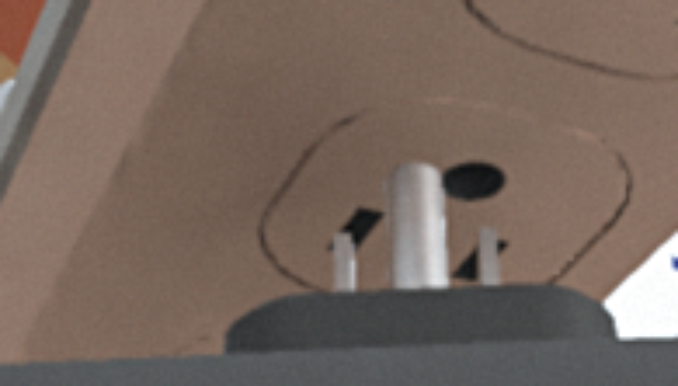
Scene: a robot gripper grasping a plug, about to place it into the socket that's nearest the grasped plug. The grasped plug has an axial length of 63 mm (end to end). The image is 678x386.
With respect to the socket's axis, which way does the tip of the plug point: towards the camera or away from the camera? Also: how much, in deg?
0.0°

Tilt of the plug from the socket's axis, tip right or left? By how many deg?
0.0°

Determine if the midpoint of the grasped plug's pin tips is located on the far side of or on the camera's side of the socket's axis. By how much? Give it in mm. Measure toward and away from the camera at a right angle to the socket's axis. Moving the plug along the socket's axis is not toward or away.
Camera's side, 5.2 mm

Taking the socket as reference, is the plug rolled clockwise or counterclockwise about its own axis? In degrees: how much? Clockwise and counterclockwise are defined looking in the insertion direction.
Counterclockwise, 26.5°

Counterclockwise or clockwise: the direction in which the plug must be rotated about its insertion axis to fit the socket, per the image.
clockwise

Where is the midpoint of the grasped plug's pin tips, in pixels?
(414, 215)

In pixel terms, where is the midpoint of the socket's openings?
(443, 216)

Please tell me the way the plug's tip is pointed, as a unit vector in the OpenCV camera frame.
[-0.05, -0.90, 0.43]

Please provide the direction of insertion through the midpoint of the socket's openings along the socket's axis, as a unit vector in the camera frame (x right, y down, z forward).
[-0.05, -0.90, 0.43]

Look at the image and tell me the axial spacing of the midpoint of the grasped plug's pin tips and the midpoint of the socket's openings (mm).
3.2 mm

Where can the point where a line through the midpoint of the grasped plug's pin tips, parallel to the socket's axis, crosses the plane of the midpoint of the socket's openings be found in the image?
(412, 185)

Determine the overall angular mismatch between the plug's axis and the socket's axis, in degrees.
0.0°
